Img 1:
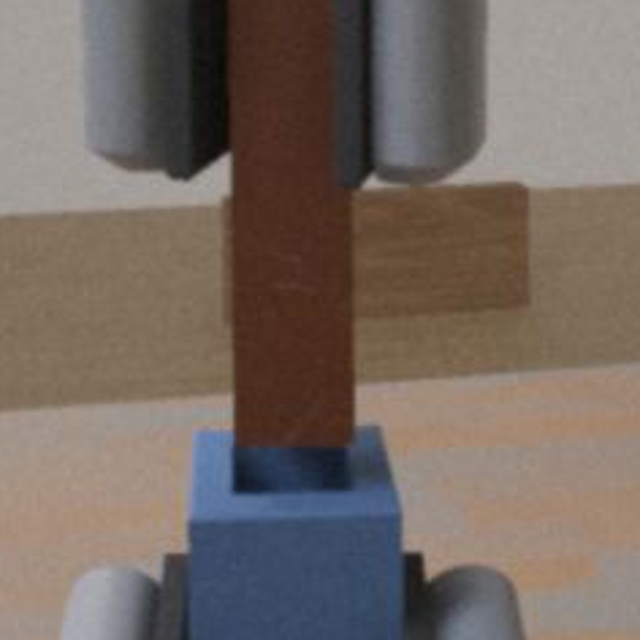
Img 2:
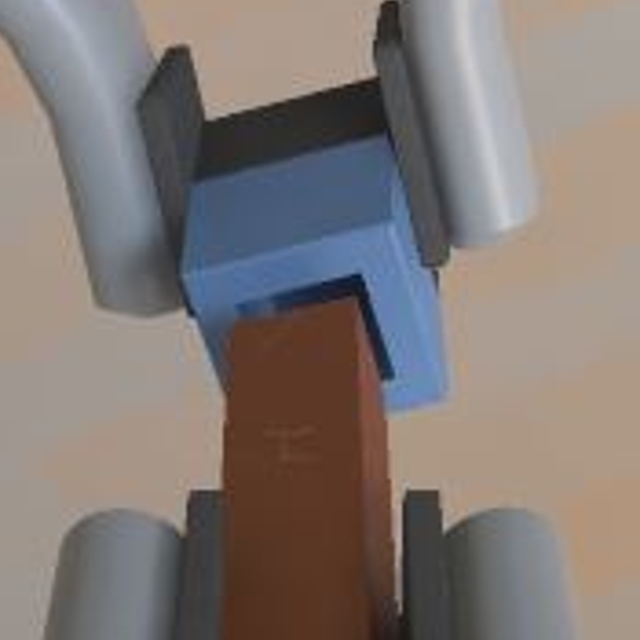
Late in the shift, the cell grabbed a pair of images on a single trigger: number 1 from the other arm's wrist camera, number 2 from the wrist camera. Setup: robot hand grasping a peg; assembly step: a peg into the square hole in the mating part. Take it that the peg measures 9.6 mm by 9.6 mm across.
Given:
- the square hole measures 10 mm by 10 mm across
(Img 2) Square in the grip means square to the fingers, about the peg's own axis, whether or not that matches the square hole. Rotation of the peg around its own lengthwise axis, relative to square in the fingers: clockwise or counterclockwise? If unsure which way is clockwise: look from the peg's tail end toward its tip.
counterclockwise
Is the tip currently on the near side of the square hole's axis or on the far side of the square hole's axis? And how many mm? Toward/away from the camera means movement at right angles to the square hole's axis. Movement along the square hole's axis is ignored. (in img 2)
near side, 1 mm
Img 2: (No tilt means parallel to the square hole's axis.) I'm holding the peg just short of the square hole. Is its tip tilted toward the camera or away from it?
Toward the camera.
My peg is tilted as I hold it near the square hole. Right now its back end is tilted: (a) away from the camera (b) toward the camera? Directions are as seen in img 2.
a
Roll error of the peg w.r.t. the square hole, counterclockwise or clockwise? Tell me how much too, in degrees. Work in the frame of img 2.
clockwise, 2°
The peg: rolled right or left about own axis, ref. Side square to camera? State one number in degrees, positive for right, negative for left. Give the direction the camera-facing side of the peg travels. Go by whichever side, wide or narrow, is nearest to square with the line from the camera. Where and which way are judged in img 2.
-14
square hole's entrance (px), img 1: [291, 466]
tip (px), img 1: [294, 425]
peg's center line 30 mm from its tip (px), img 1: [290, 60]
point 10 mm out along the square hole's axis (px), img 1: [290, 349]
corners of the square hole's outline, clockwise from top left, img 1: [231, 443], [346, 439], [356, 491], [231, 495]
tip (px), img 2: [308, 360]
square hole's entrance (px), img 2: [316, 341]
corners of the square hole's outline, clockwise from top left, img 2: [235, 304], [361, 271], [396, 378], [272, 409]
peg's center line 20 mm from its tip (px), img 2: [309, 571]
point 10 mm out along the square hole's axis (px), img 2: [314, 427]
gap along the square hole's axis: 4 mm
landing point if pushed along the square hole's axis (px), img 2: [308, 327]
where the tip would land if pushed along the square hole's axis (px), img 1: [294, 473]
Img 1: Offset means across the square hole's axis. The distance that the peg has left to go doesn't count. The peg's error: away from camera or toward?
Toward the camera.
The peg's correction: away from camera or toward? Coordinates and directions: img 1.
Away from the camera.
